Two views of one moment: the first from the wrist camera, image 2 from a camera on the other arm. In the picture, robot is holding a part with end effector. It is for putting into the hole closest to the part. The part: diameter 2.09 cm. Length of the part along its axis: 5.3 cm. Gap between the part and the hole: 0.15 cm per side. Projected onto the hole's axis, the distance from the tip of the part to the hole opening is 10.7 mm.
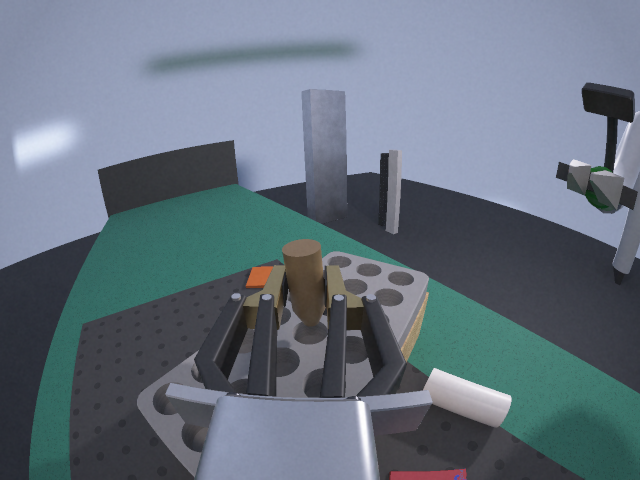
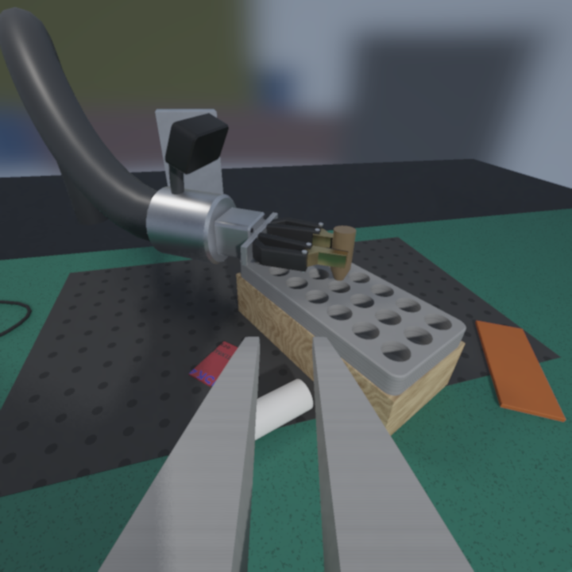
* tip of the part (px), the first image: [311, 320]
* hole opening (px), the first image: [309, 331]
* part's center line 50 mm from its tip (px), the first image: [301, 251]
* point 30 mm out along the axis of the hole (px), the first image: [307, 295]
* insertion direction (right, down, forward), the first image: [0.04, 0.90, 0.43]
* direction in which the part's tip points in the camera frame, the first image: [0.08, 0.89, 0.44]
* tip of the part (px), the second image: [338, 278]
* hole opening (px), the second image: [339, 286]
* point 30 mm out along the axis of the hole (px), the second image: [342, 261]
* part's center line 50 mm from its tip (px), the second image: [344, 232]
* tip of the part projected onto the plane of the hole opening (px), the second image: [337, 287]
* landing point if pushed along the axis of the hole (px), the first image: [312, 332]
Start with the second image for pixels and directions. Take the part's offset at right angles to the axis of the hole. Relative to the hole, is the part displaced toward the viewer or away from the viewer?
Toward the viewer
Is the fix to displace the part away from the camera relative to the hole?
Yes
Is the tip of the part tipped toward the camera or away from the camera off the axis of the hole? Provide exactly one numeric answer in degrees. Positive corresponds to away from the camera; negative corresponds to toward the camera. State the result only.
-3
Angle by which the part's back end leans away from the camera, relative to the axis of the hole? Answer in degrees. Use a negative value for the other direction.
+3
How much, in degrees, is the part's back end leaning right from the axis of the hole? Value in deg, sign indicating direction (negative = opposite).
0
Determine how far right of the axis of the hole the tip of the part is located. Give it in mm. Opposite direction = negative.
-1
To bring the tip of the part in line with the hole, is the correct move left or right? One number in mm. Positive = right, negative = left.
+1
